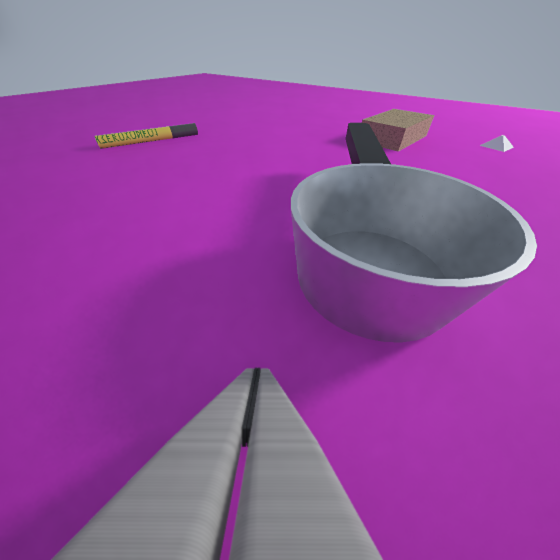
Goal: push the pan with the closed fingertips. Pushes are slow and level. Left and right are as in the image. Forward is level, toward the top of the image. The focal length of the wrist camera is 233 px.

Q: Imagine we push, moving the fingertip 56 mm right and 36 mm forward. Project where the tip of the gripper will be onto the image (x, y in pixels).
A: [363, 308]

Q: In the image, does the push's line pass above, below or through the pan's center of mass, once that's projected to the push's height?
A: Below it

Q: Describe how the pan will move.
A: It slides, and turns counterclockwise by about 10° (seen from above).

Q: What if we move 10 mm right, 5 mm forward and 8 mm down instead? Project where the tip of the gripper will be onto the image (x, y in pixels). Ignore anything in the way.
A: [281, 369]

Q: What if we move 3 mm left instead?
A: [250, 373]
